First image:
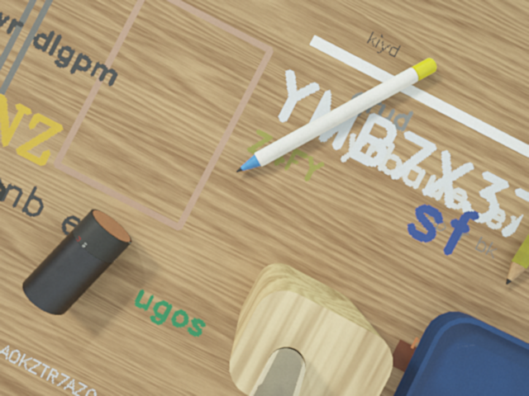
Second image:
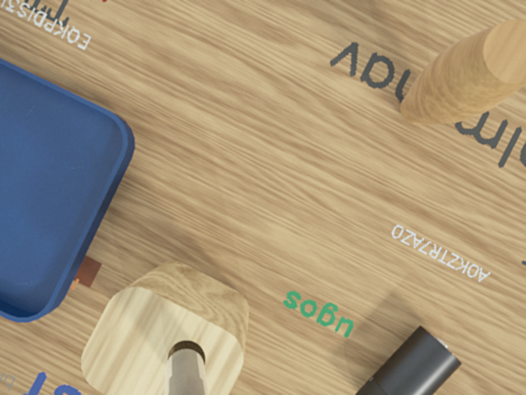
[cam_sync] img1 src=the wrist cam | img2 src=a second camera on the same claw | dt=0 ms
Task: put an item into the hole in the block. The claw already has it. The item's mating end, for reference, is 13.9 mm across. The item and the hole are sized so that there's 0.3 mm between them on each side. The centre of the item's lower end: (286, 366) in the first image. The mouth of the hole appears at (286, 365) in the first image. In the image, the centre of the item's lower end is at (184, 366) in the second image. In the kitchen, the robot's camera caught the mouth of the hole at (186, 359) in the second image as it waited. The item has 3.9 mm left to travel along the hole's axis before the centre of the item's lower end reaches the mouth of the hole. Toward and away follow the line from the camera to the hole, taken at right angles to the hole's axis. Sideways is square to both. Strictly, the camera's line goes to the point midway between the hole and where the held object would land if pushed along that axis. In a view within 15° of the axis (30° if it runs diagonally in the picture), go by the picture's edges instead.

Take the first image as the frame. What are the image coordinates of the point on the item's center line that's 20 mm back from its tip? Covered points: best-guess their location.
(277, 388)
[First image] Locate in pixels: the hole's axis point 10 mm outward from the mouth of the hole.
(288, 376)
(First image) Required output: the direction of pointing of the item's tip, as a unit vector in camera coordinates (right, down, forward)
[0.20, 0.01, 0.98]
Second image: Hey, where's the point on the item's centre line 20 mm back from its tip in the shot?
(186, 390)
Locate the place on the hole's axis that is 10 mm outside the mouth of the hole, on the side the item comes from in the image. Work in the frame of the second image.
(181, 369)
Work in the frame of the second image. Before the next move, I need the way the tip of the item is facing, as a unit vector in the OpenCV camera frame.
[-0.20, -0.01, 0.98]
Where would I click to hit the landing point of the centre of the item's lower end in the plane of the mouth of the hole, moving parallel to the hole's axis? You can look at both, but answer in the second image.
(186, 362)
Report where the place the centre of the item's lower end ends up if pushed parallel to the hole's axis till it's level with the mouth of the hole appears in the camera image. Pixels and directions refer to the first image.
(286, 362)
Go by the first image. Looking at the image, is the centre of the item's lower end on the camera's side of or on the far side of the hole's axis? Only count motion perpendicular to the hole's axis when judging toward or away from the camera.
camera's side
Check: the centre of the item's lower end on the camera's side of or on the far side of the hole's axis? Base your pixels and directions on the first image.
camera's side
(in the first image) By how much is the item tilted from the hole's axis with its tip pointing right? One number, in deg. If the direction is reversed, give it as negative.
11
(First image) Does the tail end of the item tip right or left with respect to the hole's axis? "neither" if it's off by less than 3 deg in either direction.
left
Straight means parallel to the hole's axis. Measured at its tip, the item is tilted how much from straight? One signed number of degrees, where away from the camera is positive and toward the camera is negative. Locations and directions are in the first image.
+2°
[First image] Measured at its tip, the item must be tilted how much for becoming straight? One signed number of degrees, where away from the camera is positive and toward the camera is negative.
-2°
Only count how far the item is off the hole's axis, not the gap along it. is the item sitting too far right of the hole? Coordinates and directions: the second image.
yes
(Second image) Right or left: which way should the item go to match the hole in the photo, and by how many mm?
Left, 0.7 mm
